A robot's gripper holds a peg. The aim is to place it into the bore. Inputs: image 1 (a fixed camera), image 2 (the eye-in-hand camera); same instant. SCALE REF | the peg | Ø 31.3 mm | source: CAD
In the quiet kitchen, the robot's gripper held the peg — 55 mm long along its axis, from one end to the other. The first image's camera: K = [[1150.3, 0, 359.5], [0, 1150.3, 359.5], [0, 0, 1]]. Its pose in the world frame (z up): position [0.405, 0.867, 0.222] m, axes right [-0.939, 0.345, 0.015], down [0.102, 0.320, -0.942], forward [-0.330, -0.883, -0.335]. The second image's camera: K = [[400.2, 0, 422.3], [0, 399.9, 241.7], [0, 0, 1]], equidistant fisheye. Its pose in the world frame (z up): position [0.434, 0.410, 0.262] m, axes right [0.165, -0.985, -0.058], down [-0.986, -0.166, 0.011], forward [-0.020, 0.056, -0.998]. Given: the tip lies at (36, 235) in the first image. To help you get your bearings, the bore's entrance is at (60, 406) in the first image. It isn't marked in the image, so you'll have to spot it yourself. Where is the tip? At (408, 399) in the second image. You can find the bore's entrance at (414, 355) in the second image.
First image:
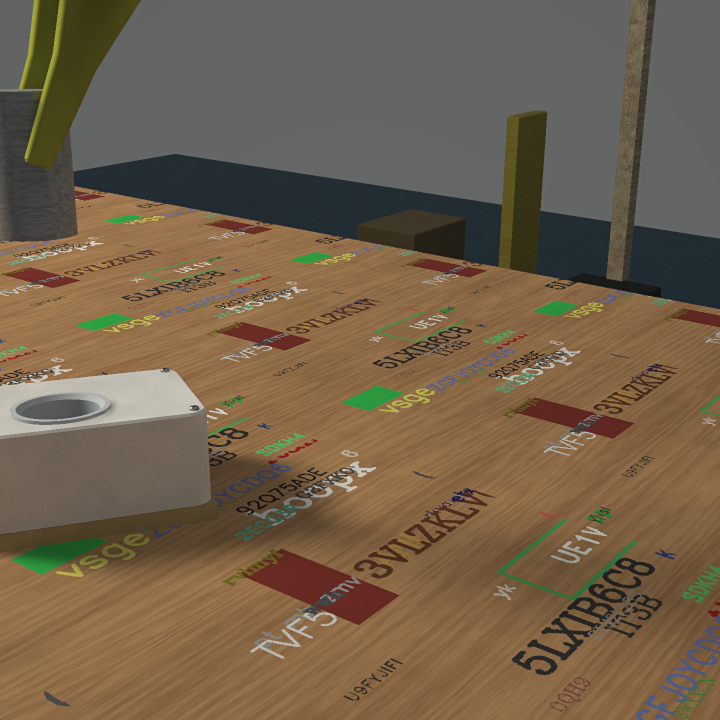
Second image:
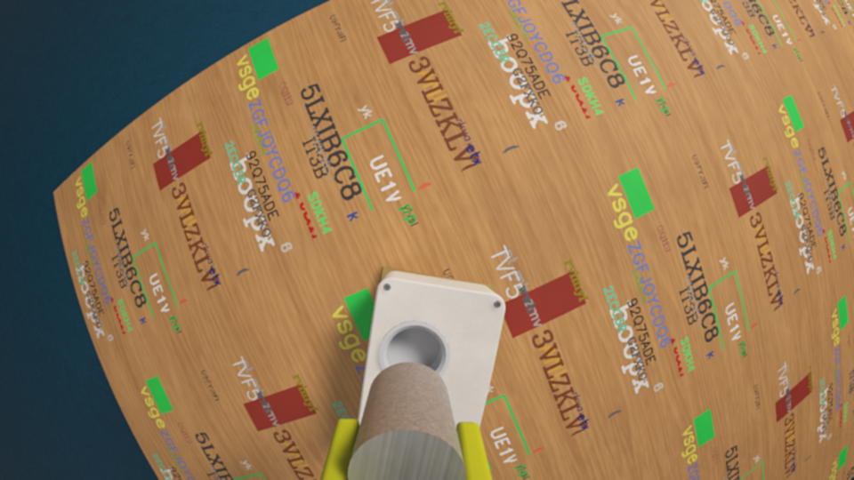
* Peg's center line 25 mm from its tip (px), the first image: (31, 170)
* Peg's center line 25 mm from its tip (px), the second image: (407, 428)
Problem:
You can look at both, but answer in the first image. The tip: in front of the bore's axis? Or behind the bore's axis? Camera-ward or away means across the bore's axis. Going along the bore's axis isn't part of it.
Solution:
In front
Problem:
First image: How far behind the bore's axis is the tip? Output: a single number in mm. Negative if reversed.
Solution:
-3.6
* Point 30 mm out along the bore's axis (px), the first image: (54, 334)
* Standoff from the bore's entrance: 70.9 mm
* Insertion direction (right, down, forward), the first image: [0.01, 0.97, 0.26]
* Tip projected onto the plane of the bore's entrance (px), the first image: (51, 409)
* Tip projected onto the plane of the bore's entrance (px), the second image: (409, 348)
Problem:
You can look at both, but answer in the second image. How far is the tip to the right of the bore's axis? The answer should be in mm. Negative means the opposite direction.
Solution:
-2.7
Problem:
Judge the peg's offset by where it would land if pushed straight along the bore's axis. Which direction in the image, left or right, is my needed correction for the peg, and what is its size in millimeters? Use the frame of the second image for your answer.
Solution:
Right, 2.7 mm
